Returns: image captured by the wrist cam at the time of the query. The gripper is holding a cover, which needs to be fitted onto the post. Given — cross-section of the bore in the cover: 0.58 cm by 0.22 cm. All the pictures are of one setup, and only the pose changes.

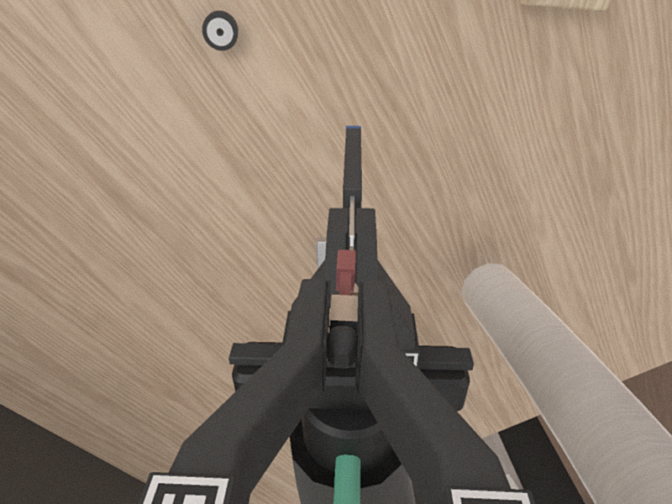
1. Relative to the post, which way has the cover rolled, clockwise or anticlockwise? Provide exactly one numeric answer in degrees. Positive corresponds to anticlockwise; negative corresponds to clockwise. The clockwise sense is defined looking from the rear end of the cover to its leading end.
-2
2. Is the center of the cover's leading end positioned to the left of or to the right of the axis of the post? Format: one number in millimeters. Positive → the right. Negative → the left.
-1.9
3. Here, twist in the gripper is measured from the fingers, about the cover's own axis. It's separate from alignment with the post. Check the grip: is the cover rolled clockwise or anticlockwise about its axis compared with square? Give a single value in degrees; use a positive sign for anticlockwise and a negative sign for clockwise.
0
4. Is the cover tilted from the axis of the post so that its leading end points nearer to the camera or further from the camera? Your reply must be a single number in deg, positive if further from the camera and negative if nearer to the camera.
0
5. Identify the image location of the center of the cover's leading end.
(346, 260)
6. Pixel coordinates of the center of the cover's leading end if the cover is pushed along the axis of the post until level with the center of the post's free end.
(347, 236)
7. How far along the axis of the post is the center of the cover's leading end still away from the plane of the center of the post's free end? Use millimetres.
16.9 mm

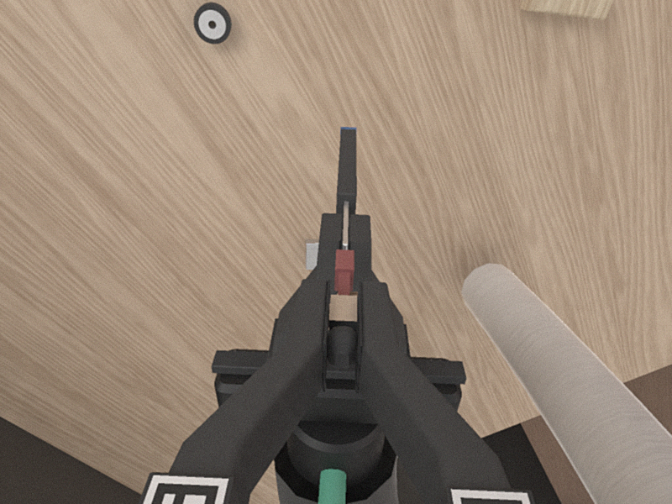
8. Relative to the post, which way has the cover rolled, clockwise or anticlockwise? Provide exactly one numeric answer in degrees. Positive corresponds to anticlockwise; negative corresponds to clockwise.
0
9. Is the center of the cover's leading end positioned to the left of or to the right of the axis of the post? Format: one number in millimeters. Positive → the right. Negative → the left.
0.0
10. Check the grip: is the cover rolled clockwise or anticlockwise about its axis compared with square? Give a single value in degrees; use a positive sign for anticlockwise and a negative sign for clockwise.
0
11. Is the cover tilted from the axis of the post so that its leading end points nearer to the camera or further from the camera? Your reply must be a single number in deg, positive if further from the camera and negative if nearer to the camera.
0
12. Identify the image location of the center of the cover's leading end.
(344, 260)
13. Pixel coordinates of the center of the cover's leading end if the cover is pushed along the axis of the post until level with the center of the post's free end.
(344, 250)
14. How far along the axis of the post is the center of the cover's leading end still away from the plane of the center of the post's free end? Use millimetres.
6.7 mm

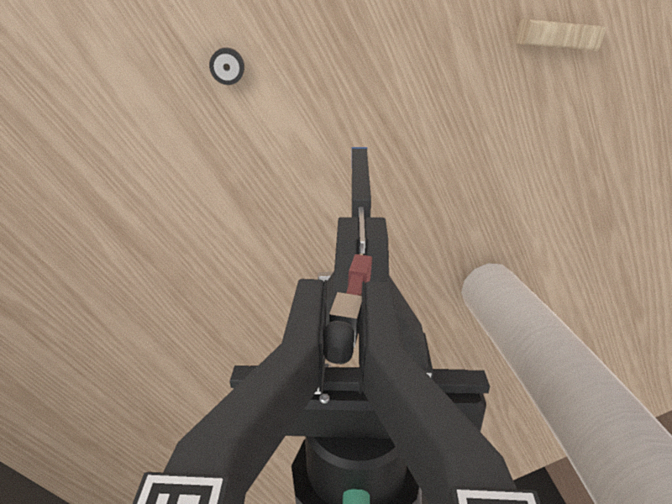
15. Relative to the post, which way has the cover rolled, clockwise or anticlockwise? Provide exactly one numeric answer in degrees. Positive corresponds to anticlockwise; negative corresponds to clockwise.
-2
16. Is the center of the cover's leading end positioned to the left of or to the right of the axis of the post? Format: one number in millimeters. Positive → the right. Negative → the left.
-0.1
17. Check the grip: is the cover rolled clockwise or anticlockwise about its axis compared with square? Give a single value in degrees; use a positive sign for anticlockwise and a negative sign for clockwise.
0
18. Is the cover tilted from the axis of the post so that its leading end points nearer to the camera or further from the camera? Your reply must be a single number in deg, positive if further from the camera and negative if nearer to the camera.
0
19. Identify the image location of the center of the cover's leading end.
(362, 266)
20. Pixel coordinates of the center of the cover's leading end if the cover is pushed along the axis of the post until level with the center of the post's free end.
(362, 253)
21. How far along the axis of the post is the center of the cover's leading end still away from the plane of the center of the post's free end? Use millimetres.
10.2 mm

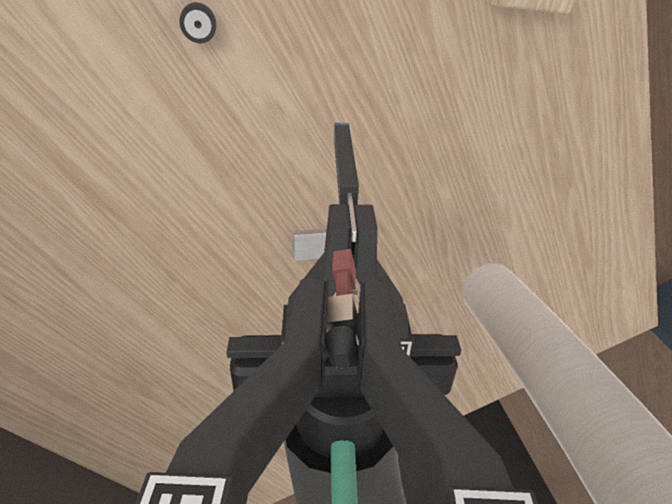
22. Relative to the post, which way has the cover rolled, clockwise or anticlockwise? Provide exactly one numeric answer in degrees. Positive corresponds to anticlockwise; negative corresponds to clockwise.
14
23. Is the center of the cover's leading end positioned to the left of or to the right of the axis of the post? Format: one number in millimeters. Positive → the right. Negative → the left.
-4.7
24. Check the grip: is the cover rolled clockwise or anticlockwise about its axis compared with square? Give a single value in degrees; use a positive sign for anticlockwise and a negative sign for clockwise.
14
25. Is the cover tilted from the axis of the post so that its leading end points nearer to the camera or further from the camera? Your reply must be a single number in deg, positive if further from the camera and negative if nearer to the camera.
1
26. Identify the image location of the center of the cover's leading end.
(344, 260)
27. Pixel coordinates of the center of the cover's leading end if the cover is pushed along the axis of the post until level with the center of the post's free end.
(341, 224)
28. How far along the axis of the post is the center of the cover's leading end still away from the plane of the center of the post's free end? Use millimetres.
25.0 mm

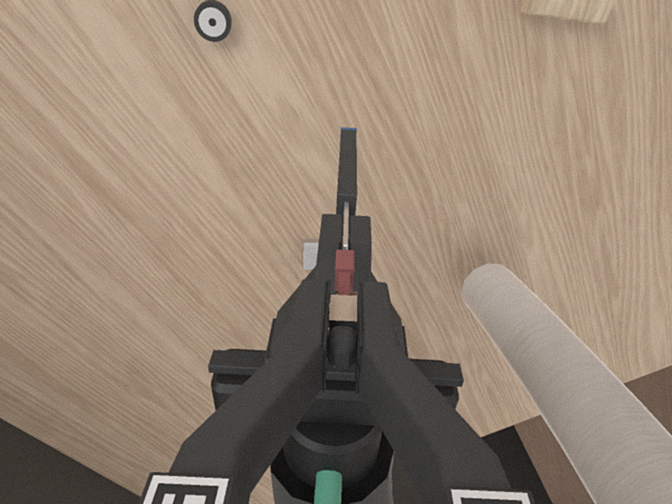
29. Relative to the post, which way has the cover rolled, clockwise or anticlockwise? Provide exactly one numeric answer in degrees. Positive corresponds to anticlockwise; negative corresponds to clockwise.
1
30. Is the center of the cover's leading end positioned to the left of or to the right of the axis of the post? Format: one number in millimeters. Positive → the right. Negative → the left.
0.0
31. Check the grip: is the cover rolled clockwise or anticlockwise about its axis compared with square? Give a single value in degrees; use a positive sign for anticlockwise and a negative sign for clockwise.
0
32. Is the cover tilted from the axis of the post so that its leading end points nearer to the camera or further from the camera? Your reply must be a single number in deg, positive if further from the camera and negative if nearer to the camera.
0
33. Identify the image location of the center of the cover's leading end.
(344, 260)
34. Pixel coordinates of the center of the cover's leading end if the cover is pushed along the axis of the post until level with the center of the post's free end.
(344, 251)
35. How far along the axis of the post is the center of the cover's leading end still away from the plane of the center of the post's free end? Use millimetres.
5.9 mm

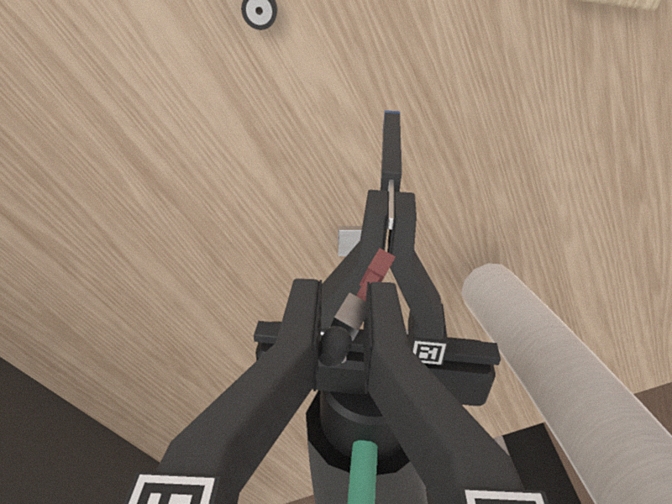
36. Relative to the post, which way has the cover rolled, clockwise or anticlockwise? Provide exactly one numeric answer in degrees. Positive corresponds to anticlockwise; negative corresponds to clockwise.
-16
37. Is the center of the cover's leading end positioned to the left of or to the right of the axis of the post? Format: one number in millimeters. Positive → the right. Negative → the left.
-2.6
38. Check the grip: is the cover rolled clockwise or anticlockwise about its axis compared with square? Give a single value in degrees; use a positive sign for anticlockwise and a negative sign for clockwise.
-15
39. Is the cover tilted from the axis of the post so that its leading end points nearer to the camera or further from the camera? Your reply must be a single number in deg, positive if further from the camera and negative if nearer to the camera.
-3
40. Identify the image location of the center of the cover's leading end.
(383, 260)
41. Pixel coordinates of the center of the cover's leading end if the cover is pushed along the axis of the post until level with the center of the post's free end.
(384, 229)
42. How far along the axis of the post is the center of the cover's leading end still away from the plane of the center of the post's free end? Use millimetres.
21.4 mm

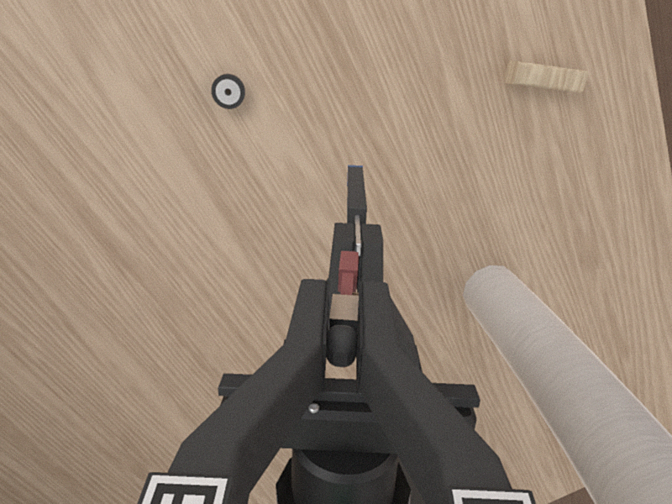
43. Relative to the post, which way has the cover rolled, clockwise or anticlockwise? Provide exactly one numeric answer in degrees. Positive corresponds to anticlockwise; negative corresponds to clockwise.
0
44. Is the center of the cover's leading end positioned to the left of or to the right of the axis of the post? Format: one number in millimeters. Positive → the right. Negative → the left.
-3.6
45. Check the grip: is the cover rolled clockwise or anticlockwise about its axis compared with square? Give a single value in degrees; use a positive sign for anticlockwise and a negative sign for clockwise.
0
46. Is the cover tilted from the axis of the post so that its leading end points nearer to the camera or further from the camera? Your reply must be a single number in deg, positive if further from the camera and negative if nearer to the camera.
-10
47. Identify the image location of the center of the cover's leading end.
(349, 262)
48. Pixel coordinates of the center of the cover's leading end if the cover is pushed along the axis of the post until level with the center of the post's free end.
(349, 248)
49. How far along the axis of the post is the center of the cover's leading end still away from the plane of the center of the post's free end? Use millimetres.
12.8 mm

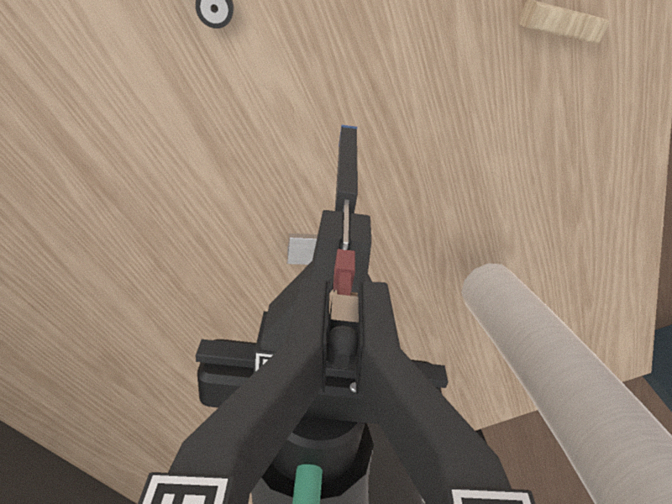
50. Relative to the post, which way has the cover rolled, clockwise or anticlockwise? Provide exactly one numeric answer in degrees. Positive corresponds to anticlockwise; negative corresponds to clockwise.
0
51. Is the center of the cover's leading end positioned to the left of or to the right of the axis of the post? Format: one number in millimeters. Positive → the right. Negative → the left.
0.0
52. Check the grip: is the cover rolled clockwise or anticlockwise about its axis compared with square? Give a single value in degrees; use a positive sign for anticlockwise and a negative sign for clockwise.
-5
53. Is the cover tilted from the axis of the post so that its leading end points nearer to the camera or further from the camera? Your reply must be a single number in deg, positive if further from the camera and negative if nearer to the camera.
0
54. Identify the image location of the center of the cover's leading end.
(344, 260)
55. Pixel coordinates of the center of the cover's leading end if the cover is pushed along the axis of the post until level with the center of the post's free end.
(344, 248)
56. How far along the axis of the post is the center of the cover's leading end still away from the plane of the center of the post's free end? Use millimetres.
7.8 mm
